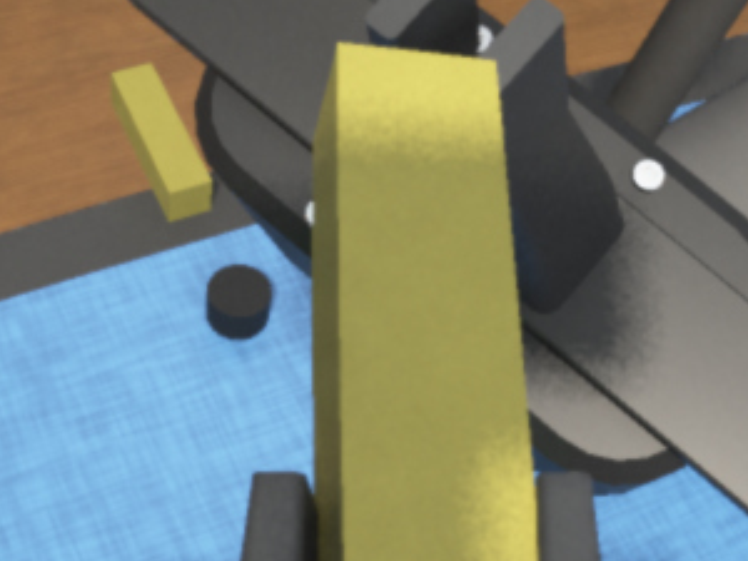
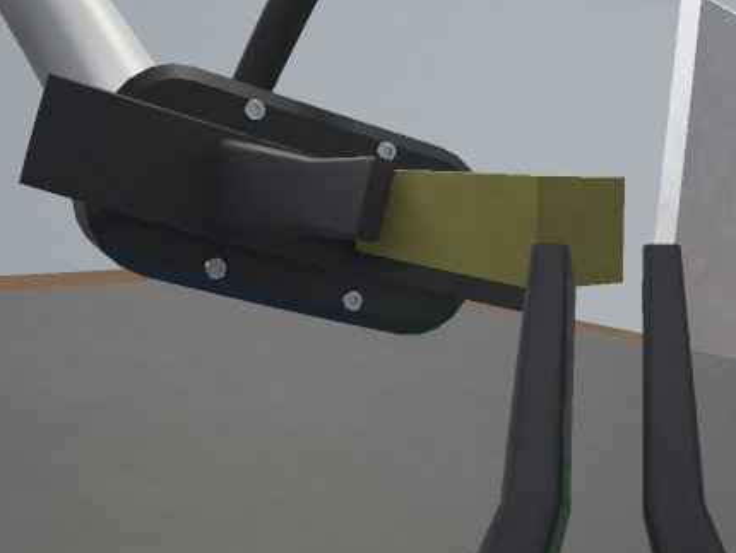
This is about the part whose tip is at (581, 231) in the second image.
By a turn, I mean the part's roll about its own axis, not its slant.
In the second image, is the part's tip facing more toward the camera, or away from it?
Toward
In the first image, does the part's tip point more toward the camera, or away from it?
Away
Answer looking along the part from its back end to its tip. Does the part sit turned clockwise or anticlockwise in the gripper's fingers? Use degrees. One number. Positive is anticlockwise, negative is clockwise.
-14.3
